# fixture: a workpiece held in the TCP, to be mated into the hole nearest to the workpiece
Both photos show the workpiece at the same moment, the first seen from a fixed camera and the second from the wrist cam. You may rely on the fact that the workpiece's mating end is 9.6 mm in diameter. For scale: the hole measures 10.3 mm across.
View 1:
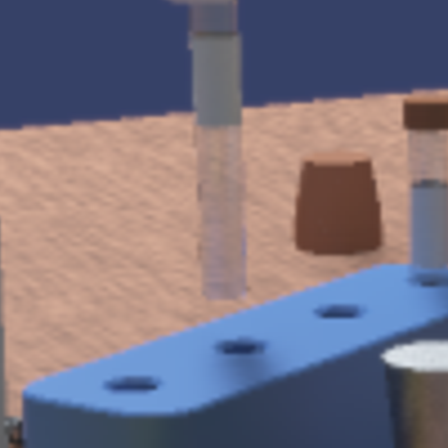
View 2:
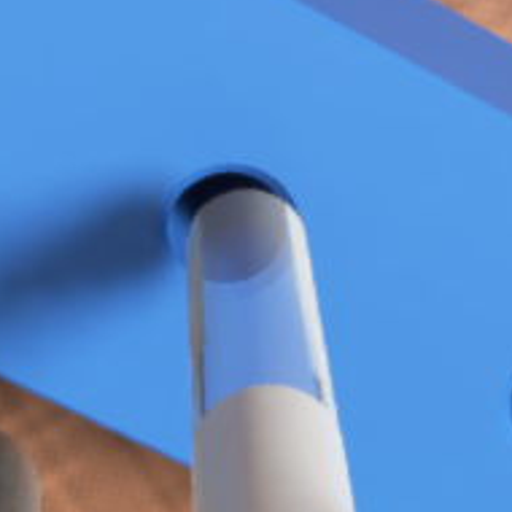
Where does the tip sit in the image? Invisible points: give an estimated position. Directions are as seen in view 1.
(224, 295)
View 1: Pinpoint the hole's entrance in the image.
(241, 346)
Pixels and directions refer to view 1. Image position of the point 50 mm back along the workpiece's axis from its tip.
(215, 59)
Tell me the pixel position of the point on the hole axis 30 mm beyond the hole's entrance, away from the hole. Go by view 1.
(238, 205)
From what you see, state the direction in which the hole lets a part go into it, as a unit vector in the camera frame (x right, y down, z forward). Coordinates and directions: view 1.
[0.00, 0.98, 0.18]
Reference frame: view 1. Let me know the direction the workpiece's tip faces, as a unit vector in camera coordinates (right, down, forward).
[0.01, 0.98, 0.21]
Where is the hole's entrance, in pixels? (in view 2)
(227, 232)
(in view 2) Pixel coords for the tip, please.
(245, 242)
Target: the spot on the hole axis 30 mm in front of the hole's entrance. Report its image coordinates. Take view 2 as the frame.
(254, 384)
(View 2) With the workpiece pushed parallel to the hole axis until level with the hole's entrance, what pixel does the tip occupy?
(236, 195)
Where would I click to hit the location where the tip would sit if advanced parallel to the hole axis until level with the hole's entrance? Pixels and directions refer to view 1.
(226, 345)
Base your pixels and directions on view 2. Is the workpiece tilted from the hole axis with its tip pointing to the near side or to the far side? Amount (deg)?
Far side, 1 deg
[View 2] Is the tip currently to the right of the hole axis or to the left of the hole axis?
Right
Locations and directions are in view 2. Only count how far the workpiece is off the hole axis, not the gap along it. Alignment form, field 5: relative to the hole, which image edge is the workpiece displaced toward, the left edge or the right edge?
Right edge
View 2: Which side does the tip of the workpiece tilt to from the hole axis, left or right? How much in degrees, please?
Right, 2 deg
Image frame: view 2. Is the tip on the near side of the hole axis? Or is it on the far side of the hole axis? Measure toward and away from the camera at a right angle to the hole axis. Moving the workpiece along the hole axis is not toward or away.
Near side
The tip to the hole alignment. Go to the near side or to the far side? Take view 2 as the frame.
Far side
